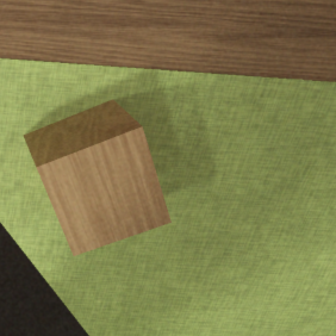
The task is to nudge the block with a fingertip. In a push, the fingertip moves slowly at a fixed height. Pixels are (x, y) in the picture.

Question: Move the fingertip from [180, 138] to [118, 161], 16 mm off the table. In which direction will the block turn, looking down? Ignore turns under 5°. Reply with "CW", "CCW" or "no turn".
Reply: no turn
